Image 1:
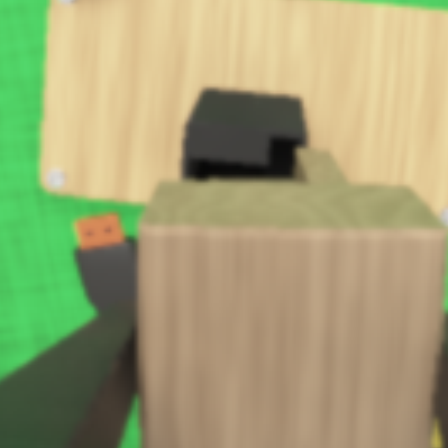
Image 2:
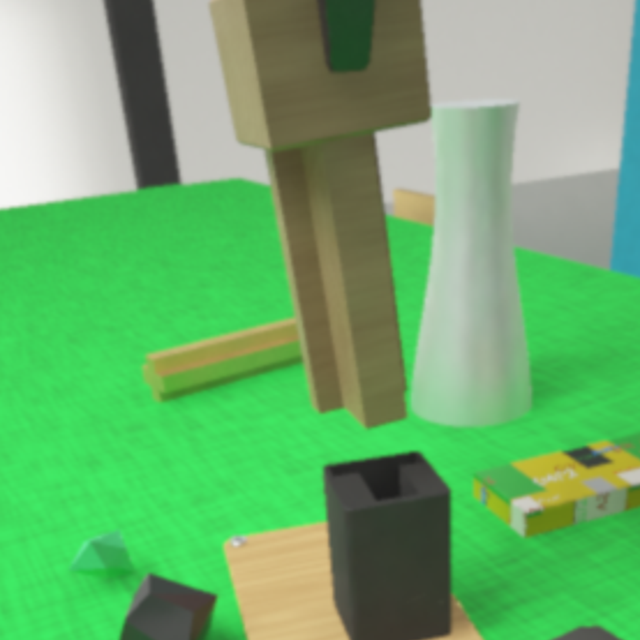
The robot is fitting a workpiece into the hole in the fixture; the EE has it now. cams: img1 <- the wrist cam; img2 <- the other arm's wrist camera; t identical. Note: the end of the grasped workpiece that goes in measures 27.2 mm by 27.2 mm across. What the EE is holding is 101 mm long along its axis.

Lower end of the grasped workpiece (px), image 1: x=267, y=205
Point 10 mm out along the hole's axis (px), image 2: x=383, y=445
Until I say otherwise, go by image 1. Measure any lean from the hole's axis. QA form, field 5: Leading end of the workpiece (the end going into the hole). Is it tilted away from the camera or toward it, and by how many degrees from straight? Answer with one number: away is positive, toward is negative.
5°
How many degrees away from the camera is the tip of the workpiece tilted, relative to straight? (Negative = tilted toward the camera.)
5°
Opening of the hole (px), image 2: x=384, y=477
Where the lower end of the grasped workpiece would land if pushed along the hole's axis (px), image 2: x=374, y=468
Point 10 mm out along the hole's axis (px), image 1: x=239, y=198
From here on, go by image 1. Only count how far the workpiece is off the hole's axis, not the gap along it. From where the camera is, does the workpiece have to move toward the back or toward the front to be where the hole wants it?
back
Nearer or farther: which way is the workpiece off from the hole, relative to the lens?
Nearer
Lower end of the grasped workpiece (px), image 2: x=371, y=410
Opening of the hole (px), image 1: x=241, y=186
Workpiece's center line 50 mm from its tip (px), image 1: x=275, y=265
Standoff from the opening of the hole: 1.80 cm
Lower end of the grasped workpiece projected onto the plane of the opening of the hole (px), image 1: x=268, y=184
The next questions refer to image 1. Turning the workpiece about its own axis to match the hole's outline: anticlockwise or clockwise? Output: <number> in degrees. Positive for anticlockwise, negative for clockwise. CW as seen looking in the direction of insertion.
-4
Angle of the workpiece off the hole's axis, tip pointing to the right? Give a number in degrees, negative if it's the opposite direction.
-2
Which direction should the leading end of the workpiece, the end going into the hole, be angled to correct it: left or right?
right
